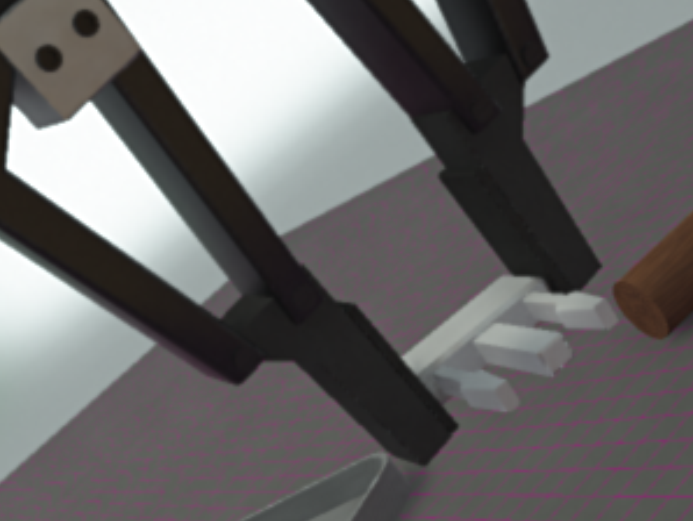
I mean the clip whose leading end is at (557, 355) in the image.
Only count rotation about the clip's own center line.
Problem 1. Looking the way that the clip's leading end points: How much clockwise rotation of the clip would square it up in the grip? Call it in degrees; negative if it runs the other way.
7
